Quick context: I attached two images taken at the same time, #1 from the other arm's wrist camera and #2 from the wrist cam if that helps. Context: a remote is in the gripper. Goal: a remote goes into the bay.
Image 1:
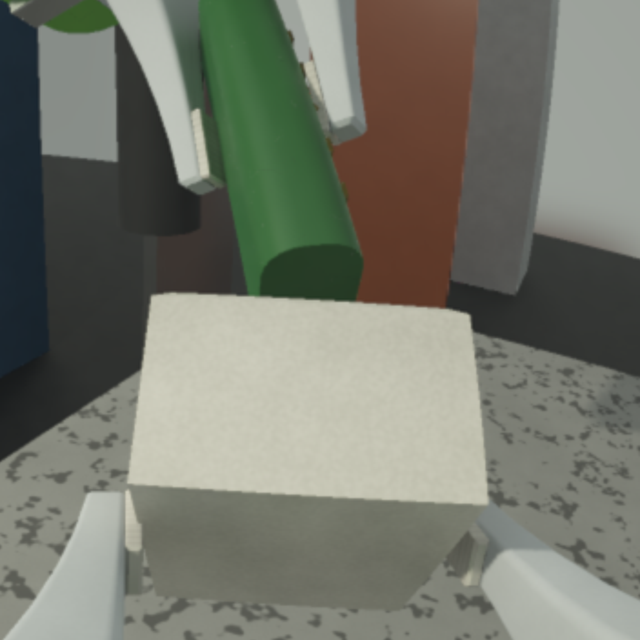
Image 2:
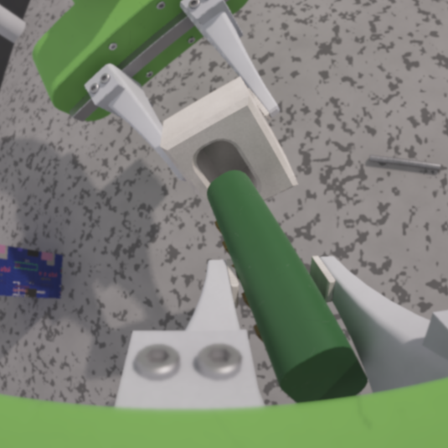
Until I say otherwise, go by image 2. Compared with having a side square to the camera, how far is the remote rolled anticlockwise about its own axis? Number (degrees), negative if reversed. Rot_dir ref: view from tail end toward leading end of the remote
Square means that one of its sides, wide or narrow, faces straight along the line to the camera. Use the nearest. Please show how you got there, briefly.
Across its leading end, its midline runs from [221, 217] to [258, 193]
Square to the camera, that would run from [220, 216] to [259, 195]
So it's rolled about 6° anticlockwise
Answer: +6
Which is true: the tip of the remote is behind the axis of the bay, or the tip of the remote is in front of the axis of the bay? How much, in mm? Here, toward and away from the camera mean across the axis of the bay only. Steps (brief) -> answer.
Image 2: leading end at [240, 205], bay at [228, 175]
Image 1: leading end at [307, 303], bay at [320, 392]
Let g be the gap along the axis, d the offset away from image 2's camera, and s the offset to the right in image 2
s ≈ 2.7 mm
In image 2 it looks 12.4 mm out along the axis: 0.54 g + 0.84 d - 0.01 s = 12.4
In image 1 it looks 15.5 mm out along the axis: 0.87 g - 0.48 d - 0.12 s = 15.5
Solving: g = 19.5 mm, d = 2.3 mm
Answer: 2.3 mm behind
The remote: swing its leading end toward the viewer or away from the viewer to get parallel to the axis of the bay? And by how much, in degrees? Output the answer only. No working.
4° toward
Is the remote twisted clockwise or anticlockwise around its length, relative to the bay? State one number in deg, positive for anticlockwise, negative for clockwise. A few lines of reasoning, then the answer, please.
Across its leading end, its midline runs from [221, 217] to [258, 193]
Matched to the bay, that would run from [221, 217] to [259, 193]
So it's rolled about 0°
Answer: 0
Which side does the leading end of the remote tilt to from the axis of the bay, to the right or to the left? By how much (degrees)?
10° left
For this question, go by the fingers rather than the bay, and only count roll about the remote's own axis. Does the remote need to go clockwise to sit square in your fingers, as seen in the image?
Yes
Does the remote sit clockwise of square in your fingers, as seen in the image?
No
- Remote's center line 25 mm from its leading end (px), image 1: [282, 200]
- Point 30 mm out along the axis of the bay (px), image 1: [318, 247]
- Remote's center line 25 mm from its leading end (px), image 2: [259, 242]
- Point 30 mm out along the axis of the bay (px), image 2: [235, 218]
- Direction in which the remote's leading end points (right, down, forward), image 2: [-0.15, -0.54, 0.83]
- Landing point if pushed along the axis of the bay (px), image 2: [234, 178]
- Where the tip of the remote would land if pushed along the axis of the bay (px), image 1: [307, 401]
